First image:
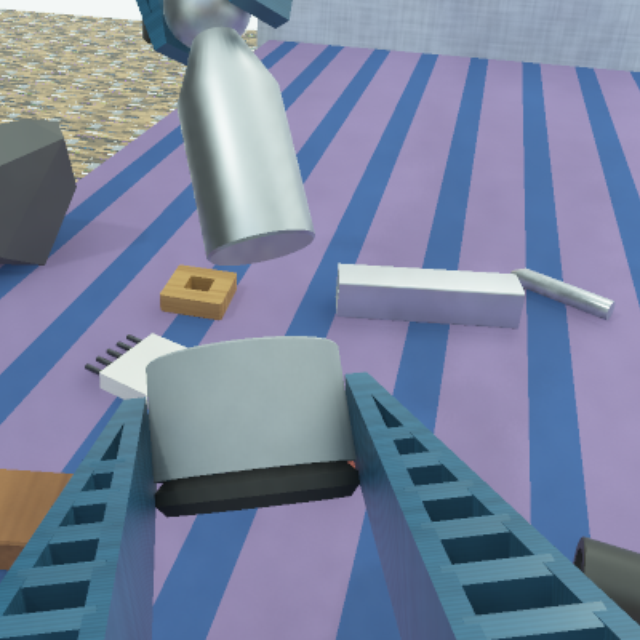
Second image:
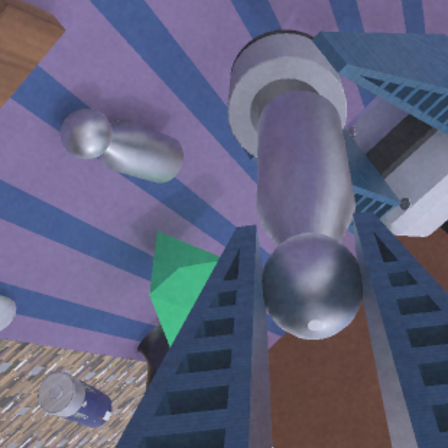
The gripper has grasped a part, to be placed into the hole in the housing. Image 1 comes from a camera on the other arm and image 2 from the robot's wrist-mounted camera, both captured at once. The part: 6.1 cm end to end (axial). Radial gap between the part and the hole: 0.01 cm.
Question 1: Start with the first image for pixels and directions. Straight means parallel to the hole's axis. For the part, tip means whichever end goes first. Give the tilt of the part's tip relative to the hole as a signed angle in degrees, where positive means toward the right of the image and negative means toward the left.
+5°
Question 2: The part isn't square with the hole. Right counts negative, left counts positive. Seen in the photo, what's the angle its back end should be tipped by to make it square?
-5°
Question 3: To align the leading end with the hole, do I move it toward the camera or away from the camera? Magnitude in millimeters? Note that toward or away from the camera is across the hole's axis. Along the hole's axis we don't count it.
Toward, 2.6 mm
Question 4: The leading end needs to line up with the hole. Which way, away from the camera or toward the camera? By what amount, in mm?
Toward, 2.6 mm
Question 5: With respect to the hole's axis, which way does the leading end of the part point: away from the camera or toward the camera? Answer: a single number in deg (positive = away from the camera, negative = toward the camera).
+4
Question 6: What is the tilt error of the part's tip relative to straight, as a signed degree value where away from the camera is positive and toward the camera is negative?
+4°
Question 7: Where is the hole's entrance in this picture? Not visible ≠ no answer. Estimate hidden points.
[241, 357]
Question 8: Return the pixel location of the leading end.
[261, 250]
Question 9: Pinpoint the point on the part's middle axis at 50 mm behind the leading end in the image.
[209, 14]
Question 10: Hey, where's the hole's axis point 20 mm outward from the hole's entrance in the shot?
[229, 246]
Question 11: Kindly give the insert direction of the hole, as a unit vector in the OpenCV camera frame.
[0.11, 0.93, -0.35]
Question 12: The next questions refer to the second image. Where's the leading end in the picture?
[299, 125]
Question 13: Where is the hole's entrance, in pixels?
[287, 112]
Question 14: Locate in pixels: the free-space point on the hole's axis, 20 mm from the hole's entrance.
[290, 148]
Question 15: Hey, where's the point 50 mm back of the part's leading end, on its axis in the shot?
[311, 276]
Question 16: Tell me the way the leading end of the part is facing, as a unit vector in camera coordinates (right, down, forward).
[-0.01, -0.48, 0.88]
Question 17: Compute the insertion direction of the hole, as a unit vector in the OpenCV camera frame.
[-0.02, -0.38, 0.92]
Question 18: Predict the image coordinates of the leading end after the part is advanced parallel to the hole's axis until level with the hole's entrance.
[295, 93]
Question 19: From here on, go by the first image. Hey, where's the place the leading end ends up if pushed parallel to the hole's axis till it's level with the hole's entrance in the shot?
[275, 355]
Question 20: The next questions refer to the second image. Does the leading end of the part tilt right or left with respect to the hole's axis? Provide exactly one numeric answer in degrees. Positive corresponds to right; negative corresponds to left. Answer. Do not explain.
+1
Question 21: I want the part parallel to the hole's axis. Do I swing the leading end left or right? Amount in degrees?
Left, 1 degree
